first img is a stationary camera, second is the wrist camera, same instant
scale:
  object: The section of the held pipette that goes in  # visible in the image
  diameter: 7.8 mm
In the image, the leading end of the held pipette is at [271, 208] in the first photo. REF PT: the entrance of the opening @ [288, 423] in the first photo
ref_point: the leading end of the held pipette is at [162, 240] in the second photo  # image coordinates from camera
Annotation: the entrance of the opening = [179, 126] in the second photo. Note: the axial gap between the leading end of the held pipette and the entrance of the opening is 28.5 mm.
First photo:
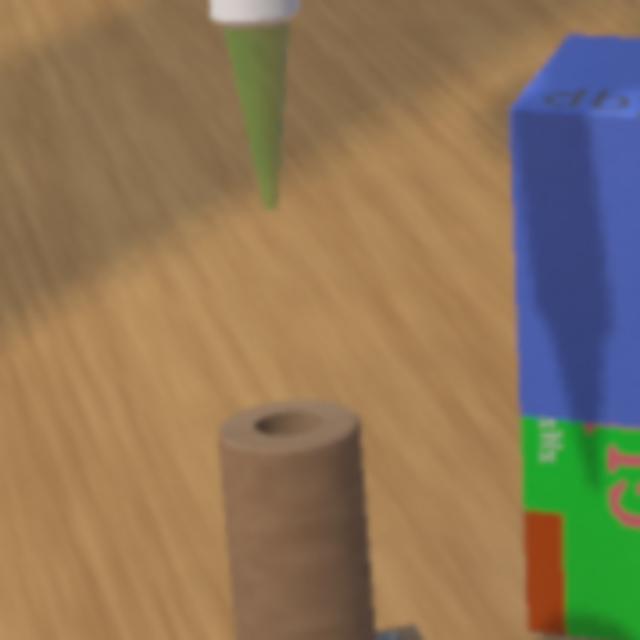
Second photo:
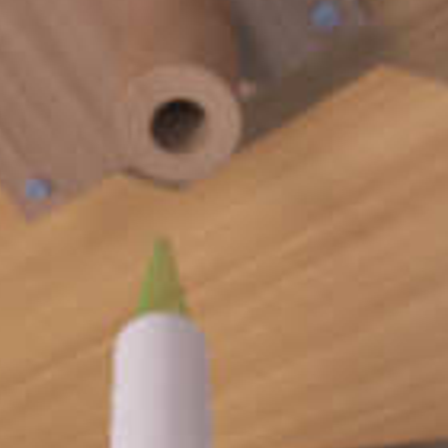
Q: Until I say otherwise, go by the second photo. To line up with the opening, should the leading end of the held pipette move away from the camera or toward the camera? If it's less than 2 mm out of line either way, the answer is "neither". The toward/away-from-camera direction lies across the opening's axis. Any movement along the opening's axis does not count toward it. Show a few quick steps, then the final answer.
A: The second photo: tip at [162, 240], opening at [179, 126]
The first photo: tip at [271, 208], opening at [288, 423]
Let g be the gap along the axis, d the offset away from the second photo's camera, and s the offset to the right in the second photo
s ≈ -2.4 mm
In the second photo it looks 13.7 mm out along the axis: 0.45 g + 0.89 d + 0.01 s = 13.7
In the first photo it looks 25.8 mm out along the axis: 0.94 g - 0.14 d + 0.32 s = 25.8
Solving: g = 28.4 mm, d = 1.1 mm
=> neither
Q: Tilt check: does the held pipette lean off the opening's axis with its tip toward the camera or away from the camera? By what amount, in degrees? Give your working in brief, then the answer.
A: If it were straight, the held pipette would be seen about 31° from end-on
It's seen about 31° from end-on
Its rear end leans 31 - 31 = 0°
=> 0°
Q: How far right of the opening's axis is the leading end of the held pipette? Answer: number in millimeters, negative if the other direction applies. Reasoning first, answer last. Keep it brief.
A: Tip at [162, 240], opening at [179, 126]
Gap along the axis ≈ 28.5 mm
Pushed straight in, it lands at [162, 134]
Its miss has a component of 17.2 px left
Scale that way ≈ 7.14 px/mm
Offset = 17.2 / 7.14 = 2.4 mm
=> -2.4
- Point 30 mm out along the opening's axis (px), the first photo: [269, 190]
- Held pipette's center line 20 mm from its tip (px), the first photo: [258, 48]
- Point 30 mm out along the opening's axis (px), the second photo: [181, 238]
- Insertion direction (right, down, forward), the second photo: [0.03, -0.67, 0.74]
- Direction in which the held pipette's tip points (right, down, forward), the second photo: [0.03, -0.67, 0.74]
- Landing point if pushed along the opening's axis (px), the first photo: [289, 430]
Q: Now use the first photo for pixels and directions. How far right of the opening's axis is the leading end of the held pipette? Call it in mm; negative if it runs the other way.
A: 0.0
